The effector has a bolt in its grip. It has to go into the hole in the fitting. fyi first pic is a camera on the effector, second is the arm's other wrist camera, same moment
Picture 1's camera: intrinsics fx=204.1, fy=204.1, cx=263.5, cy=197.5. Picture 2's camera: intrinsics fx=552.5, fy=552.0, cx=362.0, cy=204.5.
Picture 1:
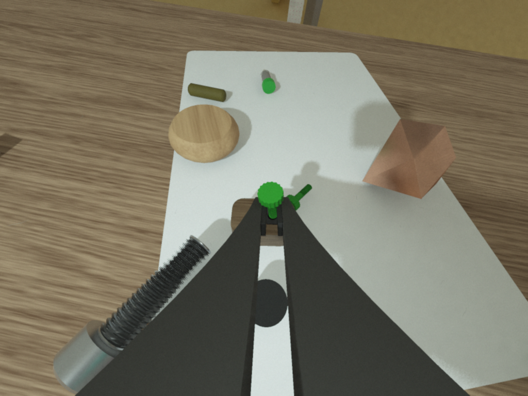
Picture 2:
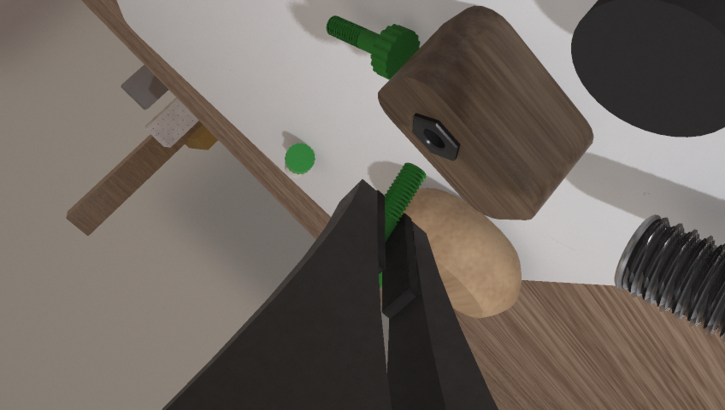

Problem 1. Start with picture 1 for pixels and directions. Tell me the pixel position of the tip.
(273, 214)
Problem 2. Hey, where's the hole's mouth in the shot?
(272, 215)
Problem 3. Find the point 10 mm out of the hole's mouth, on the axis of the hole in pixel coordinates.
(273, 208)
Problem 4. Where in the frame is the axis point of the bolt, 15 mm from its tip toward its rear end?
(271, 203)
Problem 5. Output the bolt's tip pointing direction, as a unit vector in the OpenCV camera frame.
[0.10, 0.51, 0.85]
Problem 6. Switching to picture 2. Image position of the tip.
(415, 169)
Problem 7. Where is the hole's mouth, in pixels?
(433, 139)
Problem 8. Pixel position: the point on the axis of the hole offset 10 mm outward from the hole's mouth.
(406, 169)
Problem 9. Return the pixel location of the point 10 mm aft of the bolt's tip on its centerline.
(392, 205)
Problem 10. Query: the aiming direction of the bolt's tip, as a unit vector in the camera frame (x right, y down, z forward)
[0.53, -0.82, 0.20]
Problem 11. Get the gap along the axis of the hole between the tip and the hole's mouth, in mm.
10.1
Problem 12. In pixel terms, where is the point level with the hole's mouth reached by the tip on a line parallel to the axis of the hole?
(443, 138)
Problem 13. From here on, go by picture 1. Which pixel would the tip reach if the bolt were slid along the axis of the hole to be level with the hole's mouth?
(271, 221)
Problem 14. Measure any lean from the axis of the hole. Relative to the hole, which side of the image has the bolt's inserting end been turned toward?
Right
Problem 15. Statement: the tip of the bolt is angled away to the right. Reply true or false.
true
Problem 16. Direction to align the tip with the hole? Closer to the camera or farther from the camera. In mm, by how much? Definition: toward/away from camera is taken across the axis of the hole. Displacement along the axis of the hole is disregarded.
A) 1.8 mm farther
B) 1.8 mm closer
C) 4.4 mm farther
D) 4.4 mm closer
C
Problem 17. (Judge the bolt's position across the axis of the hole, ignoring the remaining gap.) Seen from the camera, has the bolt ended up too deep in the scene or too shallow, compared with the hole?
Too shallow
